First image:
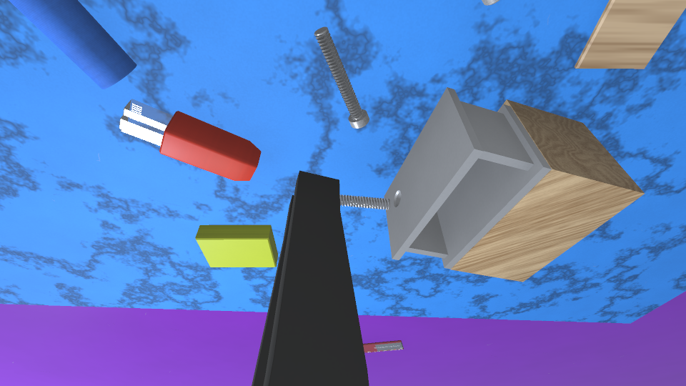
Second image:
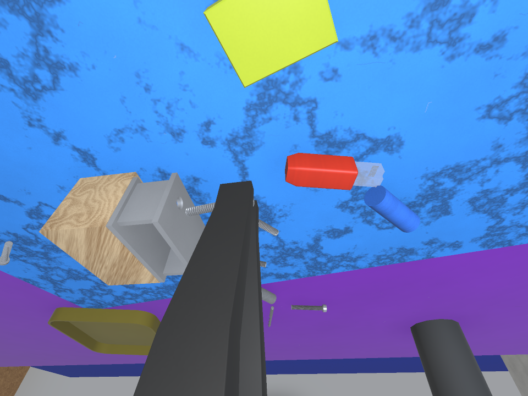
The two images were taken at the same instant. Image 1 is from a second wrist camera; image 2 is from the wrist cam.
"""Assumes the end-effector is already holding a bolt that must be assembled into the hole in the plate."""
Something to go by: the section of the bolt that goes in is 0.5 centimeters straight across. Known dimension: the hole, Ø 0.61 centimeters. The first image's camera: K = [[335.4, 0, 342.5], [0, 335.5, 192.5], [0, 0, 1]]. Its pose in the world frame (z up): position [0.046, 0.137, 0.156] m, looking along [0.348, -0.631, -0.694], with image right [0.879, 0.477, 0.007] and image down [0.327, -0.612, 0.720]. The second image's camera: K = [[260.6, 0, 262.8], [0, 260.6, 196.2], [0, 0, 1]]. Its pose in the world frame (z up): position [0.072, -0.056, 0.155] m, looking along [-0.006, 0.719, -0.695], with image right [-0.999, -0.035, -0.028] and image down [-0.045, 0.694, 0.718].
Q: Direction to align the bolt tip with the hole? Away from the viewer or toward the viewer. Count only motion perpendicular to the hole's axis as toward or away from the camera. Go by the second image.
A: away
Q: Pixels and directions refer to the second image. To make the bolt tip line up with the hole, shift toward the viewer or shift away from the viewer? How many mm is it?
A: 3.1 mm away
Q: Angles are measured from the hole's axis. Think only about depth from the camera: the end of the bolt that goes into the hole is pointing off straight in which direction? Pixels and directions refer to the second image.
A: Away from the camera
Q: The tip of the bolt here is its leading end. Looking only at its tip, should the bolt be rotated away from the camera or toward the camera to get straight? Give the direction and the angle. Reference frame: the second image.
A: Toward the camera, 7°
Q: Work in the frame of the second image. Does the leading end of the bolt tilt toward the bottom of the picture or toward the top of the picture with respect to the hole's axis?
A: down
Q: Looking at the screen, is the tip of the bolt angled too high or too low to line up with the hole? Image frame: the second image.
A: Too low
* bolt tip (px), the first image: [388, 204]
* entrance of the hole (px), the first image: [397, 198]
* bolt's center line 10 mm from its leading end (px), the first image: [365, 202]
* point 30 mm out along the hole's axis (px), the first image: [331, 184]
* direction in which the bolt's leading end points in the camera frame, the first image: [0.99, 0.09, 0.12]
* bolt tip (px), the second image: [187, 212]
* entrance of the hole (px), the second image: [179, 203]
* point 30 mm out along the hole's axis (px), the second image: [231, 198]
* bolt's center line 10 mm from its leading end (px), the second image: [203, 209]
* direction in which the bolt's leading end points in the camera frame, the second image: [-0.95, 0.19, 0.25]
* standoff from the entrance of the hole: 5.4 mm
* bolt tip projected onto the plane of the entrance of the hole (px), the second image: [178, 213]
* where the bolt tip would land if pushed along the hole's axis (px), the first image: [400, 206]
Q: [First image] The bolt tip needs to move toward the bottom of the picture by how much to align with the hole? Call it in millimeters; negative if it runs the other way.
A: -3.2
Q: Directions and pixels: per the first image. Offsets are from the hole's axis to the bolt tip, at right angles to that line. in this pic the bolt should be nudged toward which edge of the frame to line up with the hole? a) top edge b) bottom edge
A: a
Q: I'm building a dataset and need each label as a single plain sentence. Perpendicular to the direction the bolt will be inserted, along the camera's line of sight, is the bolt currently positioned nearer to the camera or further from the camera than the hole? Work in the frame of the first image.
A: It is positioned nearer to the camera.
